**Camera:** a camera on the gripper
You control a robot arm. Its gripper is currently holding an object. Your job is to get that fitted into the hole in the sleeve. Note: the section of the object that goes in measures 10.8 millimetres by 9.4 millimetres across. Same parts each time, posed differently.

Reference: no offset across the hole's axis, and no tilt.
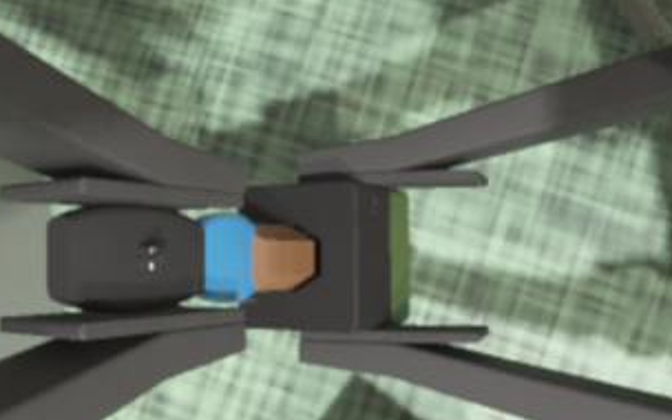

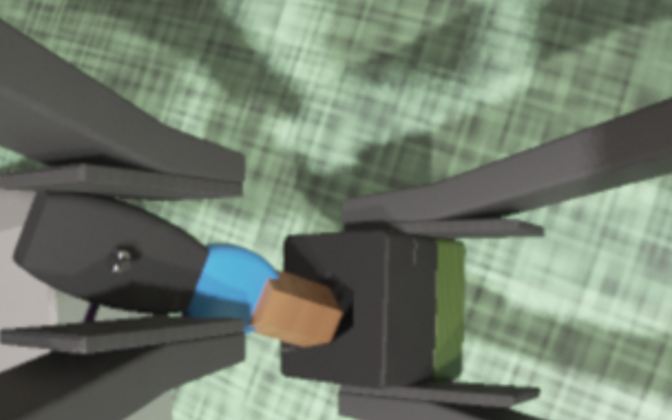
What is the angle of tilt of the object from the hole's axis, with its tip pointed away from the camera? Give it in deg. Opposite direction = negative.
0
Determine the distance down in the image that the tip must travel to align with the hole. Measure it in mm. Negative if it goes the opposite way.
-1.7

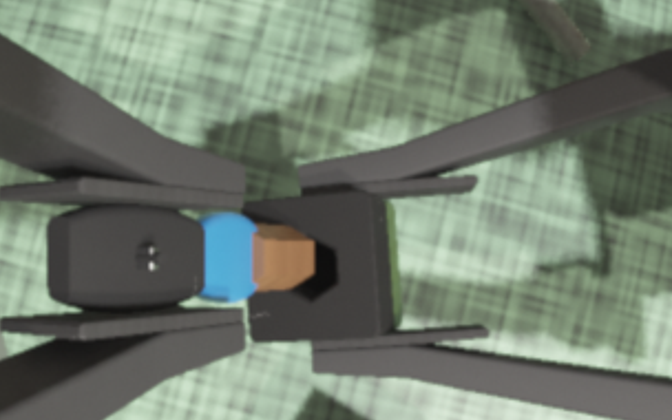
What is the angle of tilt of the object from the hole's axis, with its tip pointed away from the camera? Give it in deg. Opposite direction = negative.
-13
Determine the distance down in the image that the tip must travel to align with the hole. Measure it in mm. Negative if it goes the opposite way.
+1.8

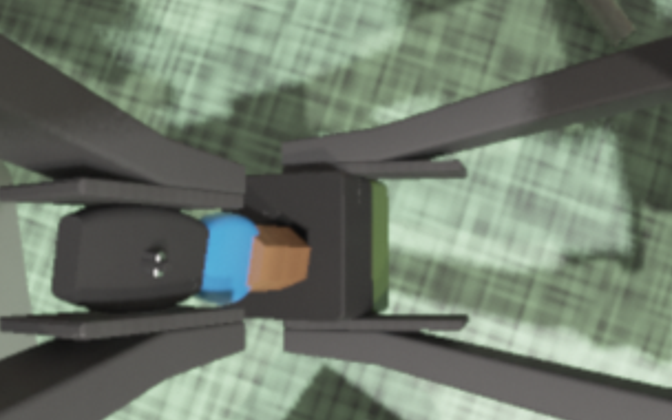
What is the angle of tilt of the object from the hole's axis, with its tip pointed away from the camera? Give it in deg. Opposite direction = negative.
-2
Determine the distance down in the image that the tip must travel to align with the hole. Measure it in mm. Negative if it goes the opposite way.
-2.1

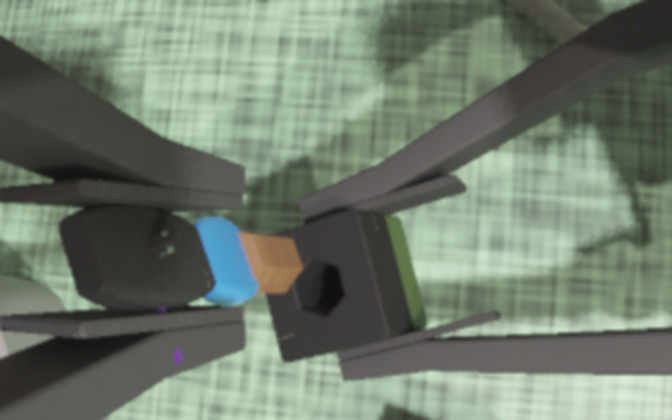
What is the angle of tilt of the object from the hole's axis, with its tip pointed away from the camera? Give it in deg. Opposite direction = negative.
+5
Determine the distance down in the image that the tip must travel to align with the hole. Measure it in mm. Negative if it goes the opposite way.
+4.7

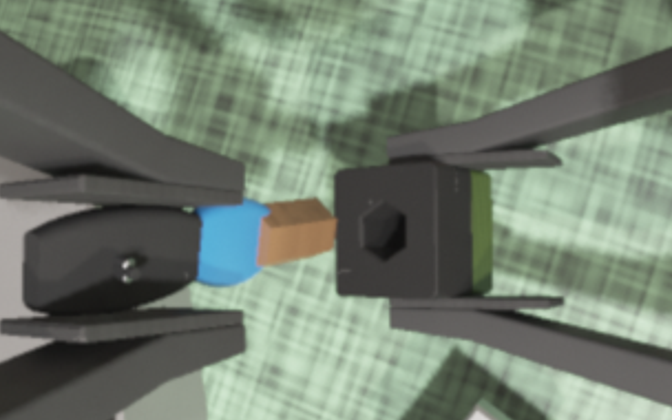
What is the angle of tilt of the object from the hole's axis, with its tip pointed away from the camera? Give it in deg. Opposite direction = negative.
-1
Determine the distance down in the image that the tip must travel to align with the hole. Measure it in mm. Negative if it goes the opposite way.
+0.2

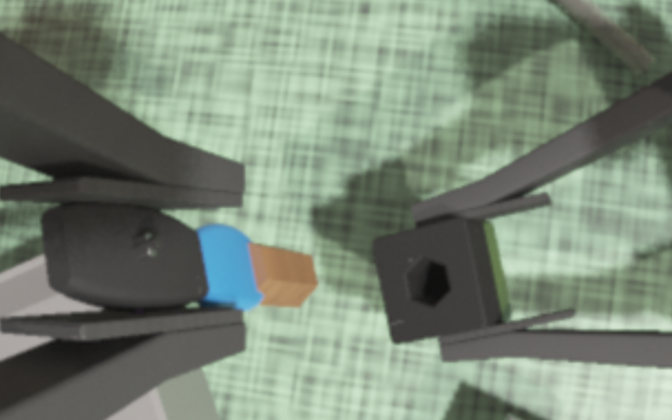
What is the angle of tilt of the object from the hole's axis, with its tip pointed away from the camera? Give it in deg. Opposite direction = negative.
-1
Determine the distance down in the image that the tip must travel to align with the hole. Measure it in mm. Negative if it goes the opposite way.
+2.6

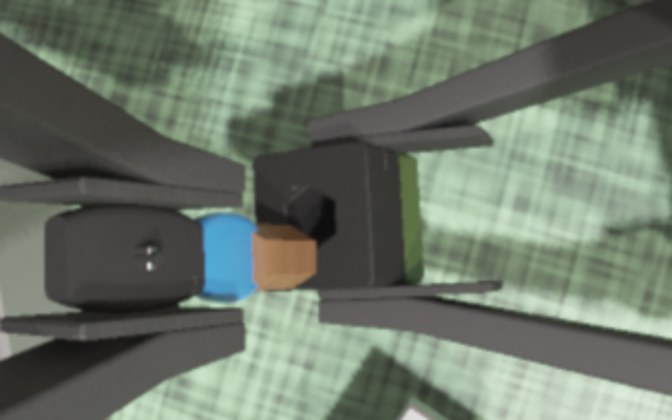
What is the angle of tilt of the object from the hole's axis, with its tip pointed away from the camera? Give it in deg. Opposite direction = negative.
0
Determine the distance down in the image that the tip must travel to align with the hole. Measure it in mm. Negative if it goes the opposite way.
-6.9
